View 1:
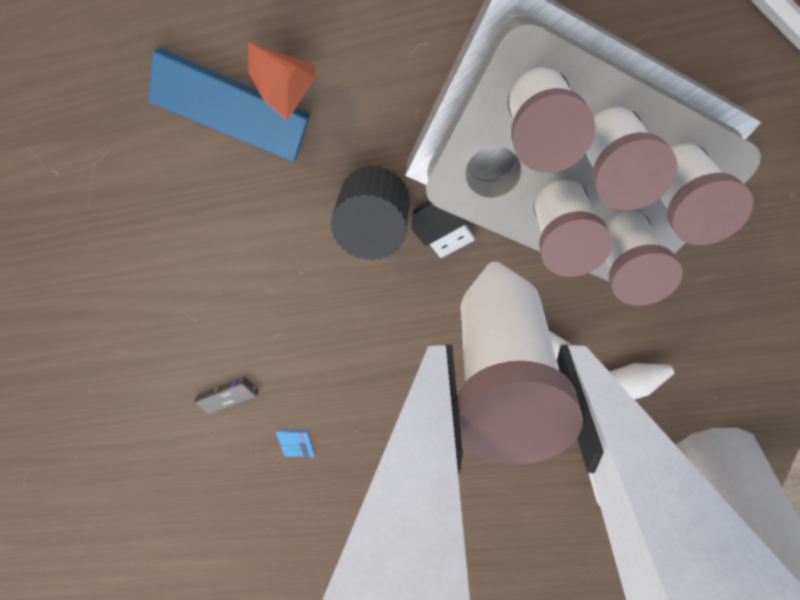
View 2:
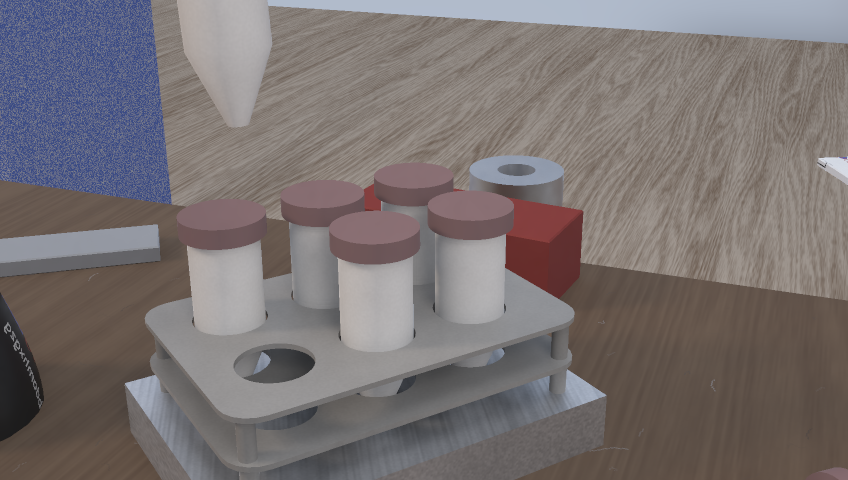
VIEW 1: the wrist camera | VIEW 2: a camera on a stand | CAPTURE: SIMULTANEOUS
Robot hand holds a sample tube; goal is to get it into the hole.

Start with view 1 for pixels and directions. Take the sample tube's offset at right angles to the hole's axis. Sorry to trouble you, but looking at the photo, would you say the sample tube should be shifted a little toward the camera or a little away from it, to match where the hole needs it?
away
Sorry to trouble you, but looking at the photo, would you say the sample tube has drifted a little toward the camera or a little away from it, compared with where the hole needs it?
toward
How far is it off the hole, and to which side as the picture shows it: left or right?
4.0 mm to the left
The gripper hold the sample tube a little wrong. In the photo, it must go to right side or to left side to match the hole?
Right side
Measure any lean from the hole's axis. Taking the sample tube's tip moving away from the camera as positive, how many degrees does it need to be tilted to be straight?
-4.1°
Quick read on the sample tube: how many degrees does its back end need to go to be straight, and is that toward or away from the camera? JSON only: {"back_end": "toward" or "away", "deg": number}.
{"back_end": "away", "deg": 4.1}
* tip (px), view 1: (494, 269)
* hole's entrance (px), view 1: (493, 173)
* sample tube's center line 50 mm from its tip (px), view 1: (514, 397)
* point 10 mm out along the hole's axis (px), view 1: (495, 185)
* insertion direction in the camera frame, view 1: [0.06, -0.65, 0.76]
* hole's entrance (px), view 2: (274, 362)
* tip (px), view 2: (238, 124)
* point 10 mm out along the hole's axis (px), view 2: (272, 329)
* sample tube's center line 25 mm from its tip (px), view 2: (224, 19)
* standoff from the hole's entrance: 66.2 mm
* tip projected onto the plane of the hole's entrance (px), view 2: (256, 367)
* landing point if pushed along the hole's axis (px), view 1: (482, 167)
